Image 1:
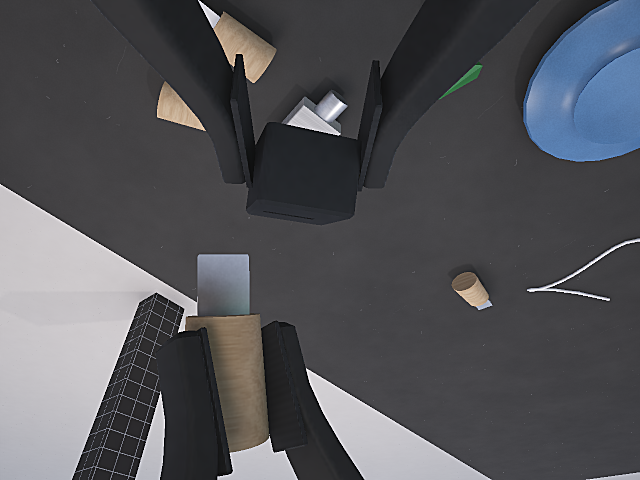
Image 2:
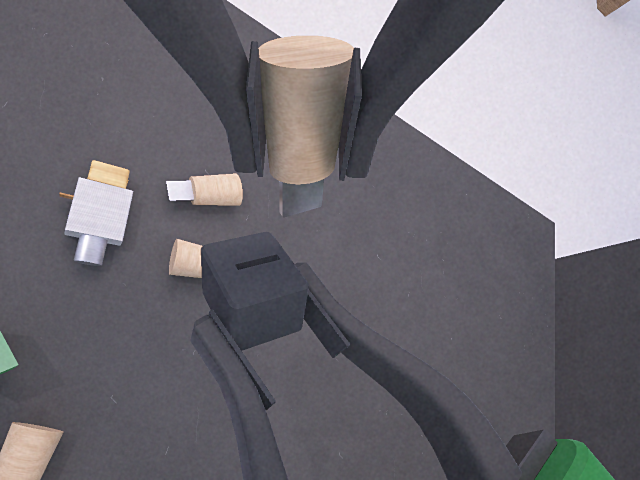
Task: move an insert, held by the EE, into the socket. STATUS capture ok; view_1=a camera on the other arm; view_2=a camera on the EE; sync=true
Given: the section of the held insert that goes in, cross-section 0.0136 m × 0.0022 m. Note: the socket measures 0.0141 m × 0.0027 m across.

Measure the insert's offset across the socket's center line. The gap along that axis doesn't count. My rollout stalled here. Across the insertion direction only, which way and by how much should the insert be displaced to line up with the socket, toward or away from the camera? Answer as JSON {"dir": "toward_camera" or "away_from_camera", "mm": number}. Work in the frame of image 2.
{"dir": "toward_camera", "mm": 11.5}
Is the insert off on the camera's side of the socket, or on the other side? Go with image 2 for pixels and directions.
the other side
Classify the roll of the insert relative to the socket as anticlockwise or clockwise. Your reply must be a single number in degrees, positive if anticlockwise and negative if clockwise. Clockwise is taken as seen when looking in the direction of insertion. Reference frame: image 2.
-1
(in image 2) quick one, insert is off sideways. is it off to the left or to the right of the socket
to the right
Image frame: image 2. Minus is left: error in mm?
11.6 mm
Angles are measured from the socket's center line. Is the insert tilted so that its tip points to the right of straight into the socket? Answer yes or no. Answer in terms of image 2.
yes
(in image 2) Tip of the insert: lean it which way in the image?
Left
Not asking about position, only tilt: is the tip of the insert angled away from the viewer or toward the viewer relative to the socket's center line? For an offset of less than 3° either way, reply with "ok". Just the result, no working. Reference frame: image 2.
away
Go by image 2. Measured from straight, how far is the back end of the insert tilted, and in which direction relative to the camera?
8°, toward the camera
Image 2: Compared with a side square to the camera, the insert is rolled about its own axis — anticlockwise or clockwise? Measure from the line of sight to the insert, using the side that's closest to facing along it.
anticlockwise
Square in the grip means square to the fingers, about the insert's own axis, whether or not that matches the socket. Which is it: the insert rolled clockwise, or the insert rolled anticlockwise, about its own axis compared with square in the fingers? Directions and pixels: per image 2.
anticlockwise
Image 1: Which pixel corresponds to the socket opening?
(289, 215)
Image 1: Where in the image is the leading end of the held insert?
(223, 254)
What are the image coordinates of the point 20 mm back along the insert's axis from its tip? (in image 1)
(223, 329)
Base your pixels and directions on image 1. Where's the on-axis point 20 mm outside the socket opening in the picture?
(279, 288)
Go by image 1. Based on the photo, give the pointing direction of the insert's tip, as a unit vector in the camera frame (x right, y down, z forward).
[-0.03, -1.00, 0.09]
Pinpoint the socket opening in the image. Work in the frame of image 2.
(258, 261)
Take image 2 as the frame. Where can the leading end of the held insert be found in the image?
(300, 210)
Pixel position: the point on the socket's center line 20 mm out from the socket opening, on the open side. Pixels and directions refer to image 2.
(261, 207)
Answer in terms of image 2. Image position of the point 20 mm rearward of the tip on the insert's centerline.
(303, 156)
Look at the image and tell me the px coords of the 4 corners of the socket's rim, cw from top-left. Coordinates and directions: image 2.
(234, 264), (277, 254), (280, 259), (237, 270)
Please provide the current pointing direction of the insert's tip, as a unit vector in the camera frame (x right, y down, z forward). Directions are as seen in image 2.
[-0.06, 0.70, 0.72]
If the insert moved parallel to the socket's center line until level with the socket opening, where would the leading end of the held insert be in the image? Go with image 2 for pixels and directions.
(296, 242)
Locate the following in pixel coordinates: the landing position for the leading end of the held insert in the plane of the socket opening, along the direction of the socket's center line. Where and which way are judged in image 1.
(229, 208)
